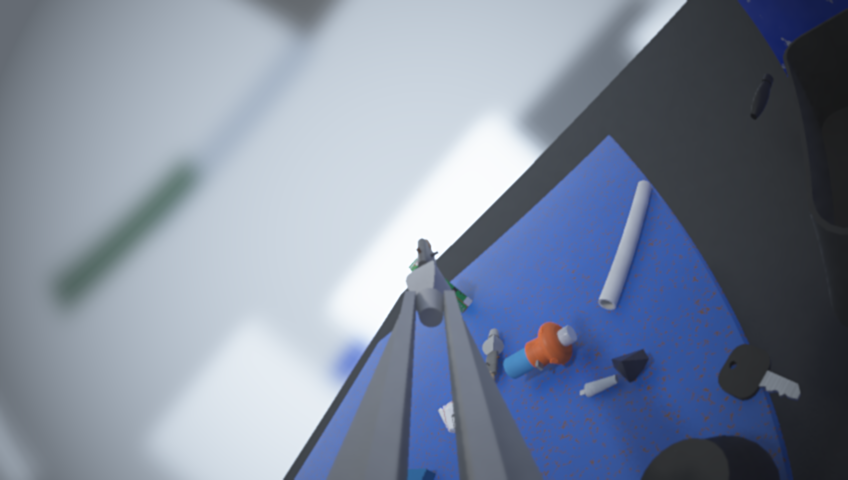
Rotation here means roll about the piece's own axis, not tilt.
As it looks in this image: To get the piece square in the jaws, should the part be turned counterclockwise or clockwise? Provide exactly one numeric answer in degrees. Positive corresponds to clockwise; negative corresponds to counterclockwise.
29.8
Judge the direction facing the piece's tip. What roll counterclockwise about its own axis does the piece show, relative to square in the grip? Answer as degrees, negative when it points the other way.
-29.8
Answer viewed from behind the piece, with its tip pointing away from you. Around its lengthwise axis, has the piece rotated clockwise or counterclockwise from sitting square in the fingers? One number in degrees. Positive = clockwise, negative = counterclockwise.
-29.8
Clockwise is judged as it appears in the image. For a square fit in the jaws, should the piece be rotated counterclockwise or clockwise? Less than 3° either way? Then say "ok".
Clockwise
